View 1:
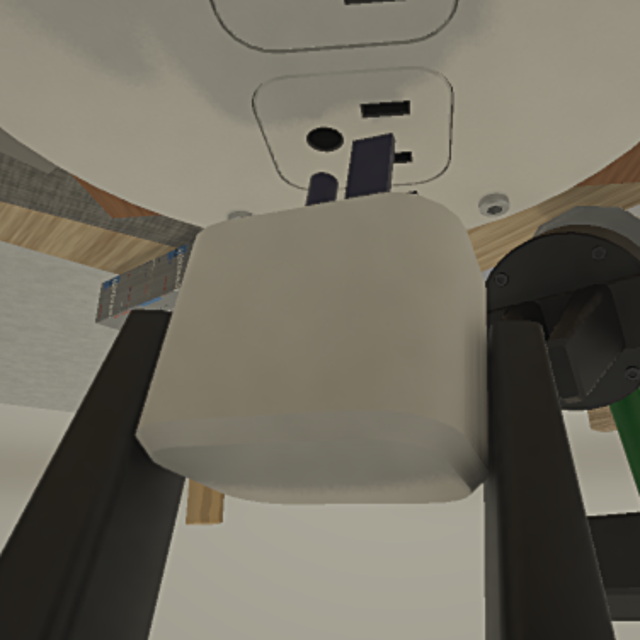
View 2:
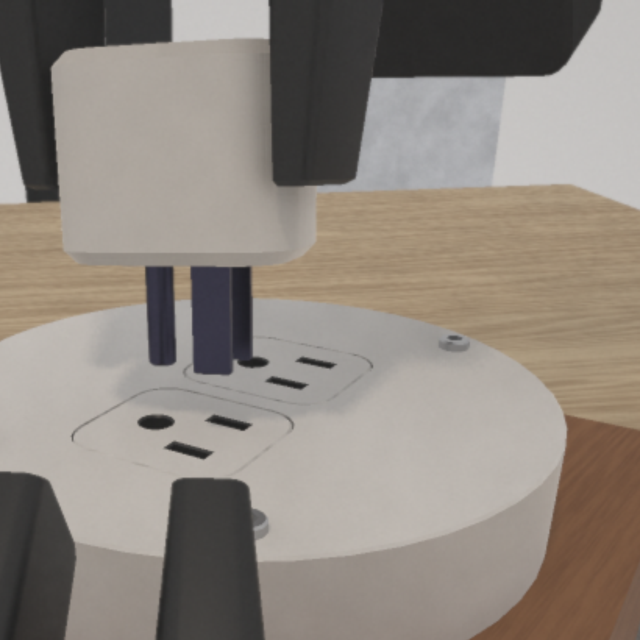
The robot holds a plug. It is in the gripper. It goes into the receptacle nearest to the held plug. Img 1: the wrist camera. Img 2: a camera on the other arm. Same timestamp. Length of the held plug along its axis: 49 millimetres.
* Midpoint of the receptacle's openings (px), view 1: [358, 137]
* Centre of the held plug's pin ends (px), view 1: [357, 174]
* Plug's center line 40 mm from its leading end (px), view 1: [326, 408]
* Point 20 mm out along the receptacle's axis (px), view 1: [361, 237]
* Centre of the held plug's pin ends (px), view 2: [195, 365]
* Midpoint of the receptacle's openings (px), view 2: [184, 429]
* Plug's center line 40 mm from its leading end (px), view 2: [188, 114]
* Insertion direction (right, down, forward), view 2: [0.00, 0.89, 0.46]
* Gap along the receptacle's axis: 10.5 mm
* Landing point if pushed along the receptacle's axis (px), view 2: [196, 421]
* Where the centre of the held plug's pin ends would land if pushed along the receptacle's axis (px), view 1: [356, 122]

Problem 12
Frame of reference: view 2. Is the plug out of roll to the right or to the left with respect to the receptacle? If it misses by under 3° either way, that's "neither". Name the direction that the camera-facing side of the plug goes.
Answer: Right

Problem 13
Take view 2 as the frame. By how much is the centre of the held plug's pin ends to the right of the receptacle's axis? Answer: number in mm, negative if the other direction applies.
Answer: 2.1

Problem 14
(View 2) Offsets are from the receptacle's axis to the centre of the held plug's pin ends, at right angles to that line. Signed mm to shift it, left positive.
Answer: 2.1 mm

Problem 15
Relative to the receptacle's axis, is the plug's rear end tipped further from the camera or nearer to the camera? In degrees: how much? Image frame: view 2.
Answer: Further, 10°

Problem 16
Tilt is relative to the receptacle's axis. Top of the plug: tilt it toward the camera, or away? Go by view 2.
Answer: Toward

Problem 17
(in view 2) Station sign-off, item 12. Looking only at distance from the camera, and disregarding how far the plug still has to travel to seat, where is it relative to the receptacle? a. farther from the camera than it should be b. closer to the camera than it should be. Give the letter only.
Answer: a

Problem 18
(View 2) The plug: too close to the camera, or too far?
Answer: Too far

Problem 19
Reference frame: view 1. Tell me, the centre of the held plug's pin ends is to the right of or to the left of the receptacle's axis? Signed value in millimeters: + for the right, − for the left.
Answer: -0.3

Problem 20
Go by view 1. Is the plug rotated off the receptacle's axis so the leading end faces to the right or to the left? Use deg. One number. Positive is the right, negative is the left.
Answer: 7
